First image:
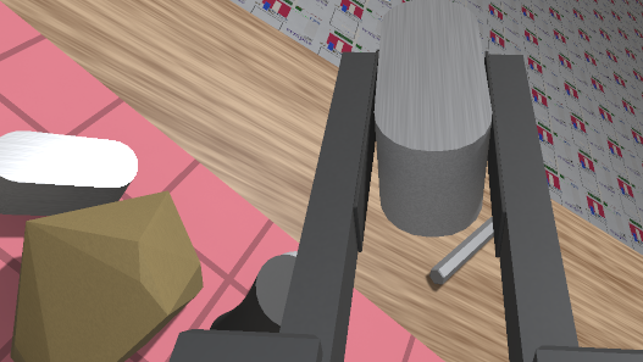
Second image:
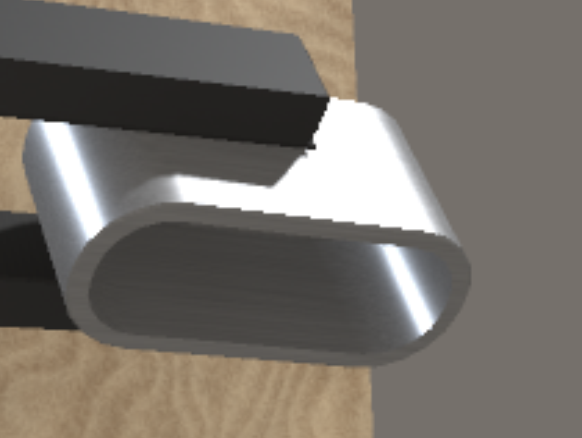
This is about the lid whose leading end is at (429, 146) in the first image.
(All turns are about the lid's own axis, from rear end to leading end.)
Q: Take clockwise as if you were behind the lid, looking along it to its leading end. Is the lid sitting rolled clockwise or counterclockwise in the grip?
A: Counterclockwise
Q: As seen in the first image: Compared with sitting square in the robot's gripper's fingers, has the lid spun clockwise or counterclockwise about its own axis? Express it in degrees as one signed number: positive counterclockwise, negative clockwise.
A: 2
